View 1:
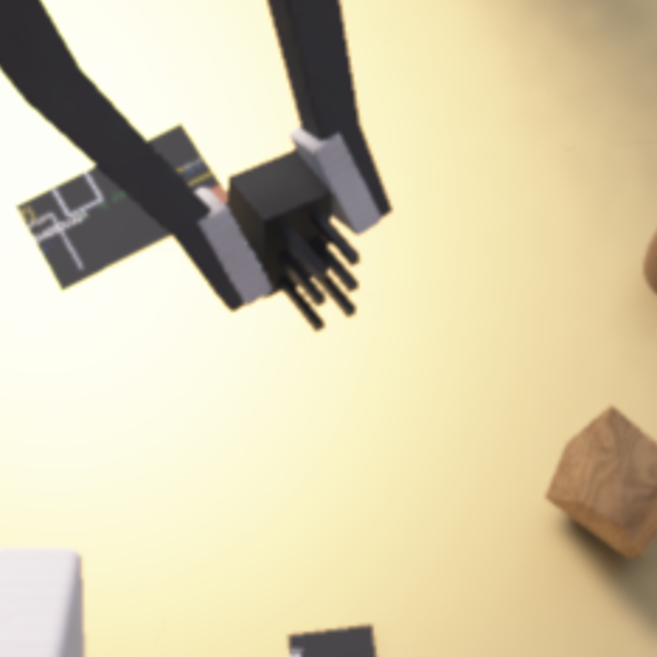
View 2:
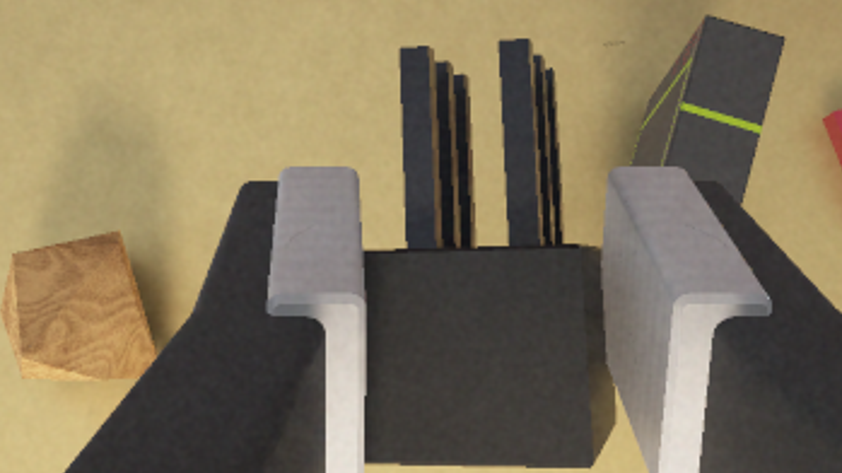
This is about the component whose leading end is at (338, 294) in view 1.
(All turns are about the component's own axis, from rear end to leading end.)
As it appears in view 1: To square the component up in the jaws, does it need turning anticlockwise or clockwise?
anticlockwise
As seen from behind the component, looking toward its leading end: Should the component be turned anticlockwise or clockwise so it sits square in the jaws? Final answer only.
clockwise
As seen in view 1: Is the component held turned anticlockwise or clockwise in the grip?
clockwise
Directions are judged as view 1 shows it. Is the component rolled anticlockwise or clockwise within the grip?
clockwise
